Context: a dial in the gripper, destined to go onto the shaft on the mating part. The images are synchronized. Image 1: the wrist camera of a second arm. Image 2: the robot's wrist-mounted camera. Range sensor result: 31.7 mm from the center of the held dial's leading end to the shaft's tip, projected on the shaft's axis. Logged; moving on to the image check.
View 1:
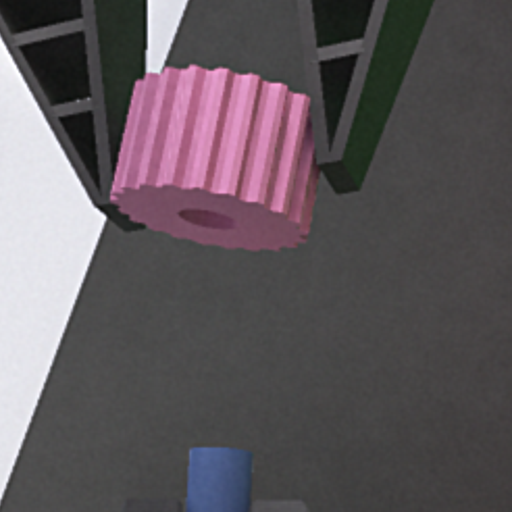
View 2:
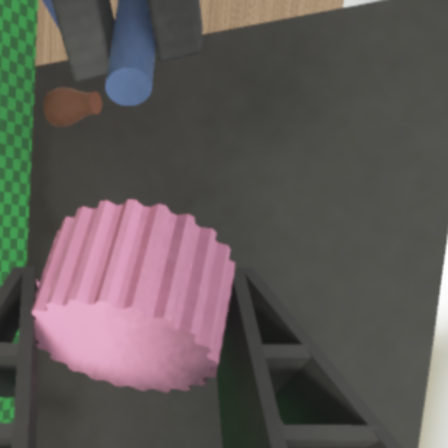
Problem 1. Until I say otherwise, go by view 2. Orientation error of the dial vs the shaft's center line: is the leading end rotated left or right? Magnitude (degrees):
8.1 deg right
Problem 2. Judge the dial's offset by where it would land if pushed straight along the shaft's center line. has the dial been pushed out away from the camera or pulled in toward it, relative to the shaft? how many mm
pushed out away from the camera, 4.1 mm
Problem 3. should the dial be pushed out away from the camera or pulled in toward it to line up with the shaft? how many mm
pulled in toward the camera, 4.1 mm
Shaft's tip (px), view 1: (221, 451)
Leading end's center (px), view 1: (208, 219)
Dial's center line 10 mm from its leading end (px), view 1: (223, 148)
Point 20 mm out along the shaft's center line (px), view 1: (231, 296)
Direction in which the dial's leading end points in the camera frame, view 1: [-0.20, 0.97, -0.14]
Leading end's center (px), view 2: (142, 259)
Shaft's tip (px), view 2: (128, 87)
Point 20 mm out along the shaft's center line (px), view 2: (117, 178)
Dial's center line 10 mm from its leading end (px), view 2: (127, 316)
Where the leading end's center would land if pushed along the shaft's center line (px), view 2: (155, 108)
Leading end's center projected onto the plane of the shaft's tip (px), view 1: (192, 455)
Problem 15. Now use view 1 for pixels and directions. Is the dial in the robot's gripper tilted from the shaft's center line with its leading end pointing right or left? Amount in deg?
7.7 deg left
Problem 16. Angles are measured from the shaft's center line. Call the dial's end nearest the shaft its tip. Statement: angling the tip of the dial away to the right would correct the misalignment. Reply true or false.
true
